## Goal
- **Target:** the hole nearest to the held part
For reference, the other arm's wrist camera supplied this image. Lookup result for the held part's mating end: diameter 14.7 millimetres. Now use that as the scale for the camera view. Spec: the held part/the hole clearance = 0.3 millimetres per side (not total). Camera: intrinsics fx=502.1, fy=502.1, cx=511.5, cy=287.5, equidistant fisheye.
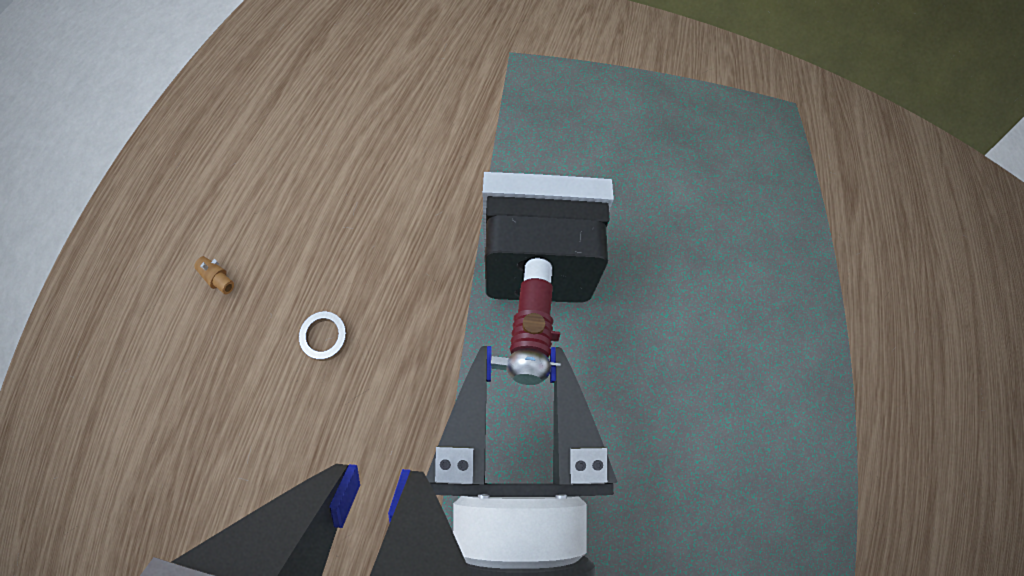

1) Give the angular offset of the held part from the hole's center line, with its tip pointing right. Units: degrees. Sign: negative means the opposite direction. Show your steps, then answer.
Tip at (538, 266)
50 mm back along its center line: (530, 346)
If it were straight, that would be at (537, 352)
The difference has a component of 7.0 px left
At about 1.96 px/mm, that's 7.0 / 1.96 = 3.6 mm
Its rear end leans asin(3.6 / 50) = 4° that way, so its tip points right
Answer: 4
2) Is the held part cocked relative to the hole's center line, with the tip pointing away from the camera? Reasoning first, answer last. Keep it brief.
Tip at (538, 266)
50 mm back along its center line: (530, 346)
If it were straight, that would be at (537, 352)
The difference has a component of 4.6 px toward the camera
At about 0.56 px/mm, that's 4.6 / 0.56 = 8.2 mm
Its rear end leans asin(8.2 / 50) = 9° that way, so its tip points away from the camera
Answer: yes
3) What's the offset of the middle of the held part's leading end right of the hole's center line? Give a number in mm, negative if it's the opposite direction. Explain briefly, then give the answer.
Tip at (538, 266), hole at (531, 266)
Gap along the axis ≈ 3.7 mm
Pushed straight in, it lands at (538, 260)
Its miss has a component of 7.6 px right
Scale that way ≈ 1.77 px/mm
Offset = 7.6 / 1.77 = 4.3 mm
Answer: 4.3
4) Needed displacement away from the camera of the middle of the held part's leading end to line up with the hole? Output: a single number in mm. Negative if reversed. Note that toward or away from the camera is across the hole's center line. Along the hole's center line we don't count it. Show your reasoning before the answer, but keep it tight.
Tip at (538, 266), hole at (531, 266)
Gap along the axis ≈ 3.7 mm
Pushed straight in, it lands at (538, 260)
Its miss has a component of 6.1 px toward the camera
Scale that way ≈ 0.79 px/mm
Offset = 6.1 / 0.79 = 7.7 mm
Answer: 7.7
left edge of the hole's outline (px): (518, 266)
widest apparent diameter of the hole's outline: 26 px
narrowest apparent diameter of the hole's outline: 12 px
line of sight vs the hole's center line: 64°
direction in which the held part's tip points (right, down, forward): [0.11, -0.83, 0.54]
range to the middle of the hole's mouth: 28.8 cm
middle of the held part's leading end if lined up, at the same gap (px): (531, 272)
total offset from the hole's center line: 8.9 mm
